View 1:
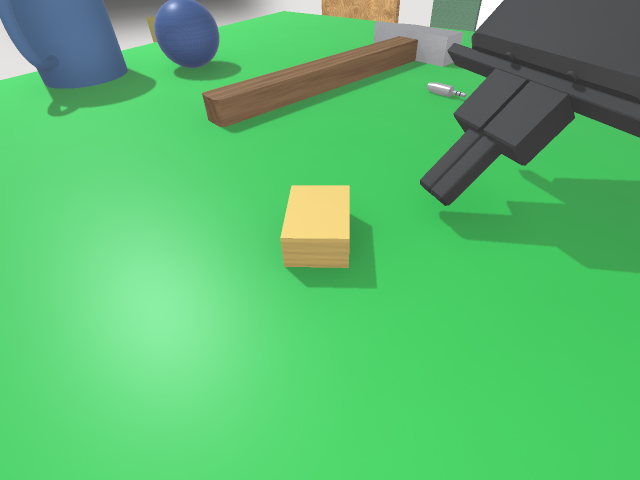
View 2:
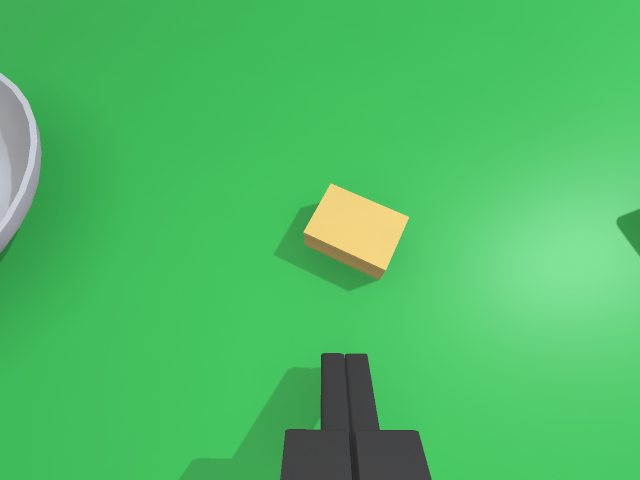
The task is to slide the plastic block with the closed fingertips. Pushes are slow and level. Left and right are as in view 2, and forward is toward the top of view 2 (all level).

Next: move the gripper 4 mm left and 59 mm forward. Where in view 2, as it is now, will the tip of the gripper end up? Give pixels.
[332, 230]

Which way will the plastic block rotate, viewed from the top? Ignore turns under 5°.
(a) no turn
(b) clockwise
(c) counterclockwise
b

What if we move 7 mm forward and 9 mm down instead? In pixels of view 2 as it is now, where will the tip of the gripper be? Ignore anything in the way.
[341, 343]

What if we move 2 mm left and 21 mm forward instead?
[337, 309]

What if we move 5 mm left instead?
[332, 358]

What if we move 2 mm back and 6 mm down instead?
[343, 364]

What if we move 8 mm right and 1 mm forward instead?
[362, 355]
